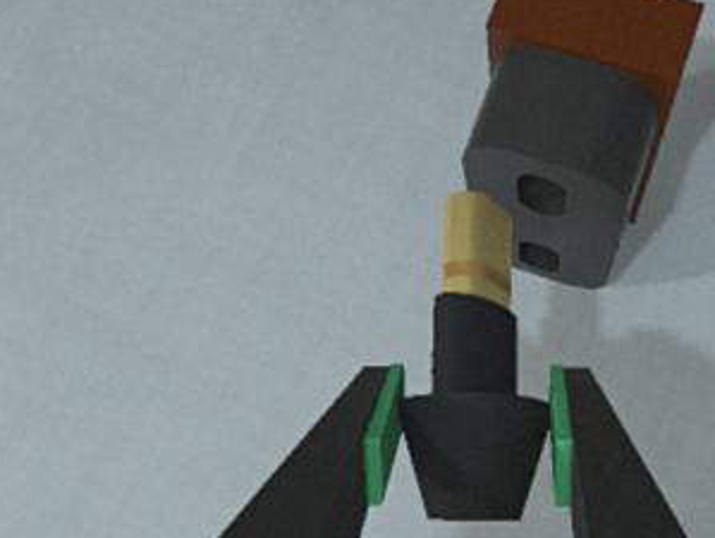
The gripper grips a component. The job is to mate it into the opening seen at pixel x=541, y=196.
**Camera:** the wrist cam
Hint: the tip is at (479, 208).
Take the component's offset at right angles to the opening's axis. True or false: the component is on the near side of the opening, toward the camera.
True
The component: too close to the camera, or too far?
Too close
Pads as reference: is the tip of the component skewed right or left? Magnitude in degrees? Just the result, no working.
0°
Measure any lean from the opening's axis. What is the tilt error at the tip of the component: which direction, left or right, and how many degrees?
Left, 18°
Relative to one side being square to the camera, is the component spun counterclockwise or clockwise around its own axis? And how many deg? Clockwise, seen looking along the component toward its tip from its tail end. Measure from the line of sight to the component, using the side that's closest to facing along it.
counterclockwise, 25°
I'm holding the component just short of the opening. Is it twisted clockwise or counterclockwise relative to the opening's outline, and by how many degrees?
Counterclockwise, 22 degrees.
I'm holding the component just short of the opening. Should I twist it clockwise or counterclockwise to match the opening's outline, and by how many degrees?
Clockwise, 22 degrees.
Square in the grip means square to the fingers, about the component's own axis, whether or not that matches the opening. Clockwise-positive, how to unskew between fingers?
+22°
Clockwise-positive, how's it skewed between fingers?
-22°
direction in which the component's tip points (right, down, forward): [0.01, -0.97, 0.23]
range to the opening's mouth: 18.9 cm
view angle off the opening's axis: 69°
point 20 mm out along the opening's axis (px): (508, 290)
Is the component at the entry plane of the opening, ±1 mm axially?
no
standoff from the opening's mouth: 12.9 mm
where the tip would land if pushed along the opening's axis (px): (503, 142)
